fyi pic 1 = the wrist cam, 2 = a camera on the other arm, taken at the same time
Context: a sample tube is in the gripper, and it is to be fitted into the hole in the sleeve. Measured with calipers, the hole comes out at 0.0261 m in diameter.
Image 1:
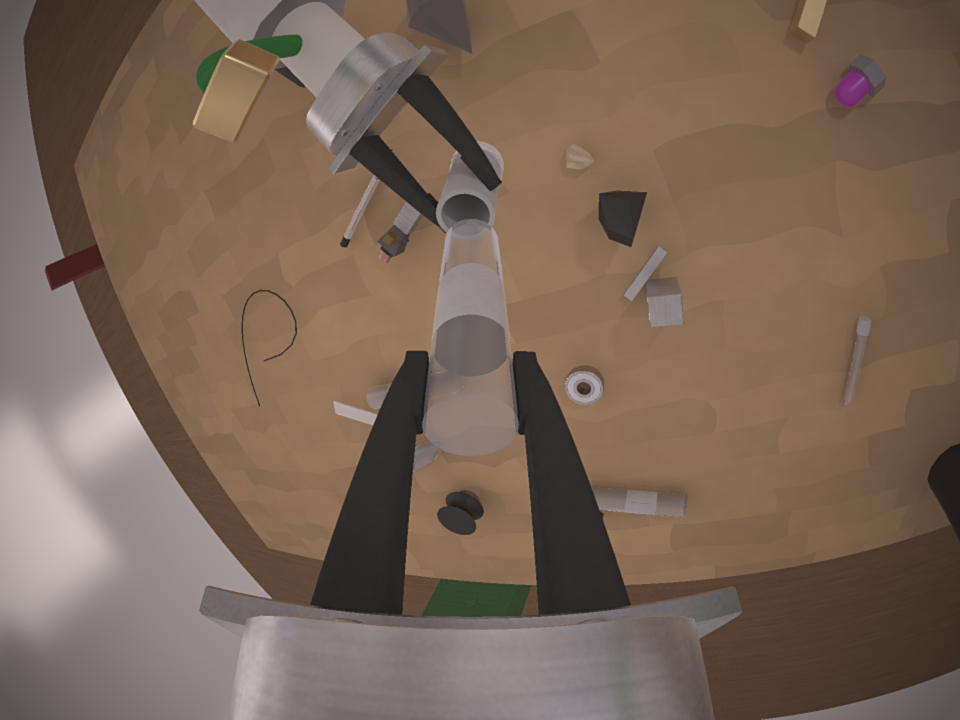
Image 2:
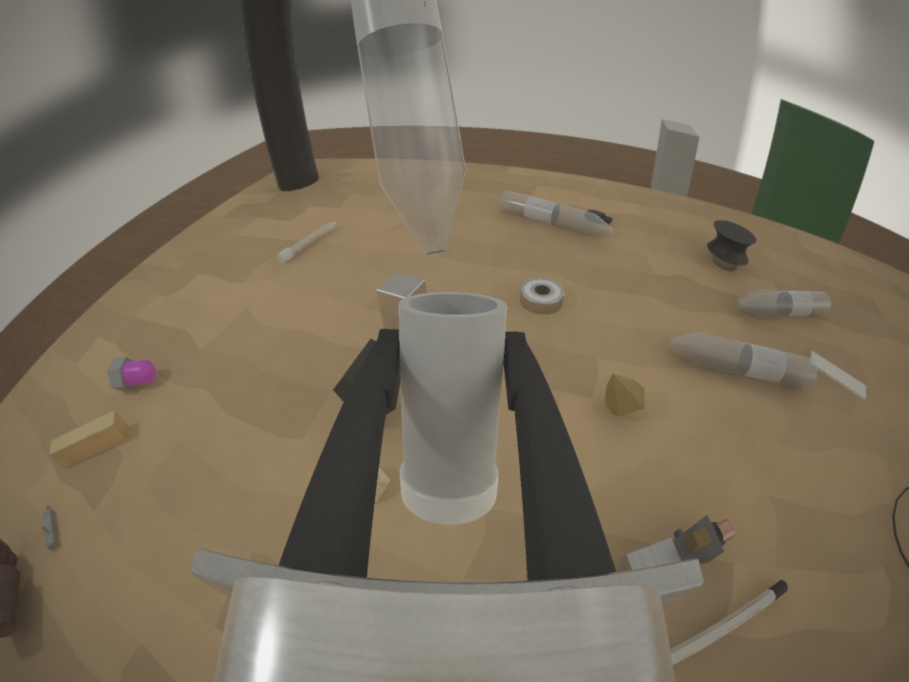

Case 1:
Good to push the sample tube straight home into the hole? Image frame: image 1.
No. Swing the sample tube's tail end 4° left and 10° to the far side, pivoting on its tip. Move the sample tube 0.43 cm left and 0.36 cm to the far side. Then guide it straight in.
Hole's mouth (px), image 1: (465, 215)
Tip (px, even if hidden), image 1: (471, 225)
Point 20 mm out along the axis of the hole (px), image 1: (460, 235)
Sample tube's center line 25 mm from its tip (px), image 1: (471, 246)
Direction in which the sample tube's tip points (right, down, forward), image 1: [-0.01, -0.65, 0.76]
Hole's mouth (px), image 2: (452, 303)
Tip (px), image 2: (435, 252)
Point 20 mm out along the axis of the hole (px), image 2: (454, 234)
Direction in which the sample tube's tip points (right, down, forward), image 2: [0.16, 0.93, 0.34]
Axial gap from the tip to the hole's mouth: 1.47 cm
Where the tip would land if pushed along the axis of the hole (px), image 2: (434, 301)
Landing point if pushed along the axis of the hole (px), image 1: (474, 211)

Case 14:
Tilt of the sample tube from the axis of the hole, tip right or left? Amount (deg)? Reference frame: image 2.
10° right
